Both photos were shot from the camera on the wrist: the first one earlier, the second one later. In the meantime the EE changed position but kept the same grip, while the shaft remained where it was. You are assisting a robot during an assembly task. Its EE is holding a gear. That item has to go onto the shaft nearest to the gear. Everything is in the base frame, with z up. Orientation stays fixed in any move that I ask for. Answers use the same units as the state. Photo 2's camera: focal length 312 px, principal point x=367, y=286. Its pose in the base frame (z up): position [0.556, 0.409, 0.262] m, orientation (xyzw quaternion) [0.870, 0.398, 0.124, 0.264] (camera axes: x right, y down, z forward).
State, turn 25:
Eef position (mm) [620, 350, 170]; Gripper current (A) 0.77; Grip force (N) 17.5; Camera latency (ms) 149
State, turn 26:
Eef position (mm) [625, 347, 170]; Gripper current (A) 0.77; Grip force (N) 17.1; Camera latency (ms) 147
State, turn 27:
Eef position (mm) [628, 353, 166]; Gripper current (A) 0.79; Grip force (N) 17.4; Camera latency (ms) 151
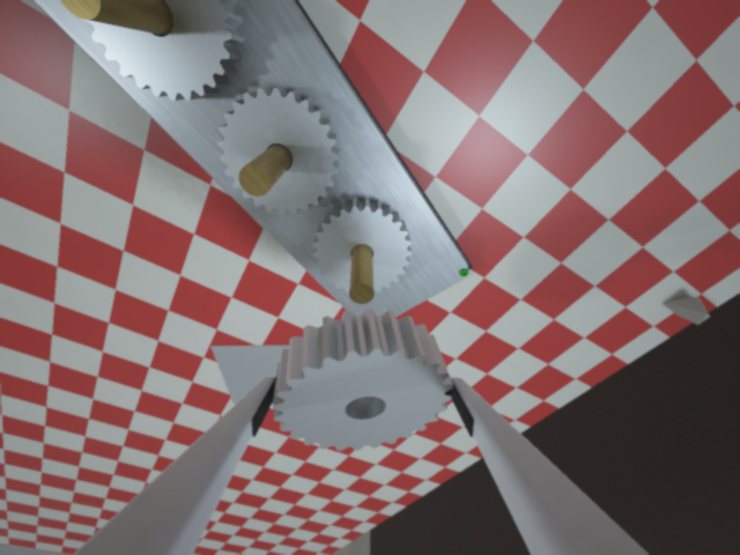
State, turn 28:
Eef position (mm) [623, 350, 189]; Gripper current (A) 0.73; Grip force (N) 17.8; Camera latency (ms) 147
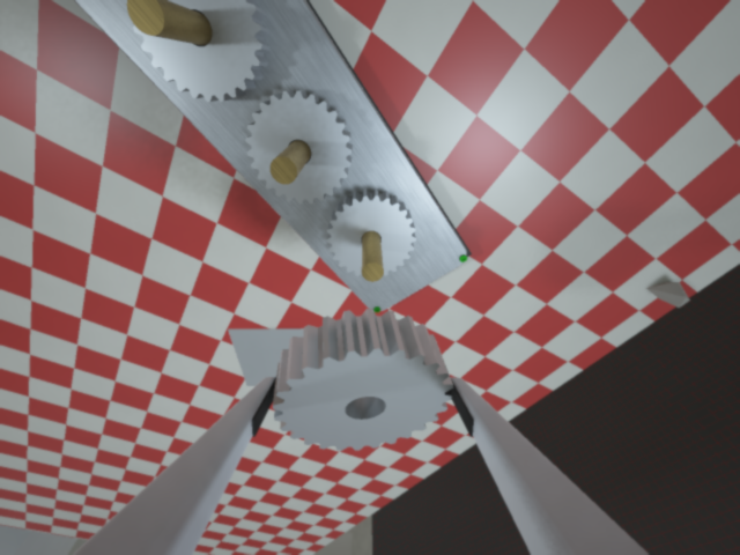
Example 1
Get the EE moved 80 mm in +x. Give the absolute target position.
[703, 350, 189]
